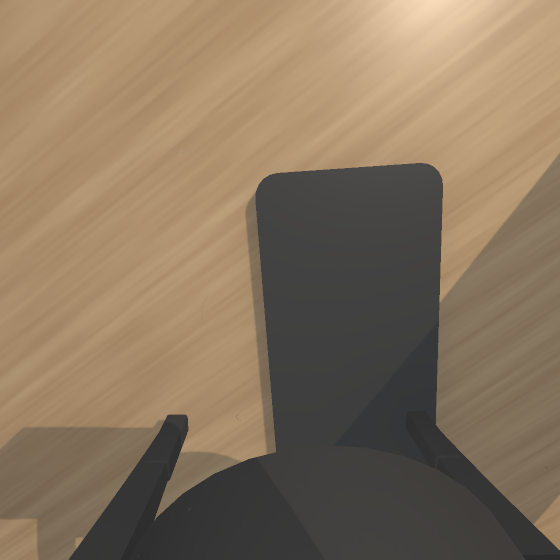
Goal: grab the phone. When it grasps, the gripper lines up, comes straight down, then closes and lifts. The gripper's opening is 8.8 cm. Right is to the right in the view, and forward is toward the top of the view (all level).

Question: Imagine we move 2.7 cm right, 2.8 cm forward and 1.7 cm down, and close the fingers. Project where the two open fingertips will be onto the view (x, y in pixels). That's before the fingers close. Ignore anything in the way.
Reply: (255, 341) and (455, 339)

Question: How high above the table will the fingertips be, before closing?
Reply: 0.5 cm

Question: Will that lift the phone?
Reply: Yes.
